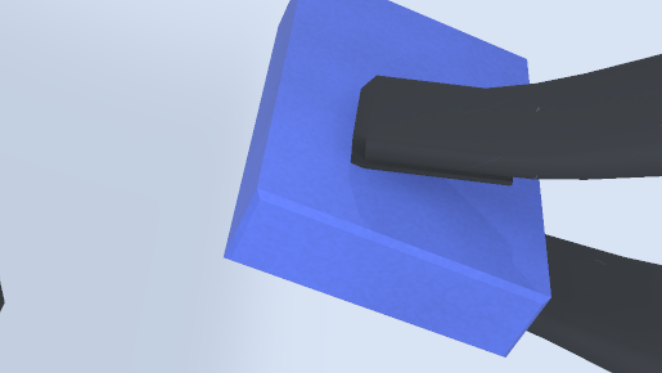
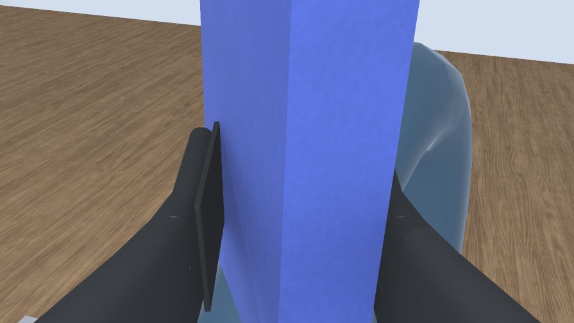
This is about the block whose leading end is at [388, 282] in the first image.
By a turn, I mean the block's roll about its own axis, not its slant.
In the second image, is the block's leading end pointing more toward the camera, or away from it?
away

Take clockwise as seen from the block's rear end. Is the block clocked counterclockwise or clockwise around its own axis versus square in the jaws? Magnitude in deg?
counterclockwise, 19 degrees

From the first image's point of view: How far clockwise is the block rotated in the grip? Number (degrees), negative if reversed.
19

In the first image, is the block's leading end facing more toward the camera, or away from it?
toward
